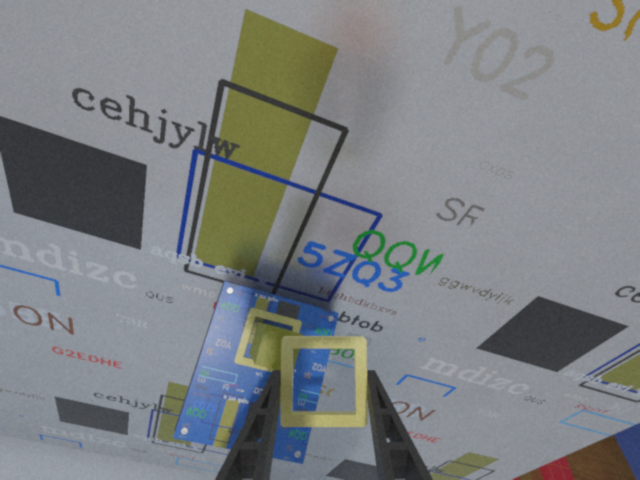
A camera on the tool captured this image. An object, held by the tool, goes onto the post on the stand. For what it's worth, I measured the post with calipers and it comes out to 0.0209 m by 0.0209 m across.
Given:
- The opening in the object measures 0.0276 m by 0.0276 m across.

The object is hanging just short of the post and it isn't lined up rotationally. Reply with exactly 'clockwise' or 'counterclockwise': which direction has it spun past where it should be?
counterclockwise

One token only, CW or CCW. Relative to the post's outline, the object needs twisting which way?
CW

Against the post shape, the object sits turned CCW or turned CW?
CCW

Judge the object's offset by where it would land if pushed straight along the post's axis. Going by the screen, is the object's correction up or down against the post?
The correction is up on the screen.

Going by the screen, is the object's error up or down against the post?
The error is down on the screen.

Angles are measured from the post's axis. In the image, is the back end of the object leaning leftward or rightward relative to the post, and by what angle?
Leftward, 14°

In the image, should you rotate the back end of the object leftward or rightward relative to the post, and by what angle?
Rightward, 14°

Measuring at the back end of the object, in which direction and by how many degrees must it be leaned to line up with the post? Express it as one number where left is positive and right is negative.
-14°

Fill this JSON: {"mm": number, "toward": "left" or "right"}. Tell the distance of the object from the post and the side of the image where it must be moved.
{"mm": 15.4, "toward": "left"}
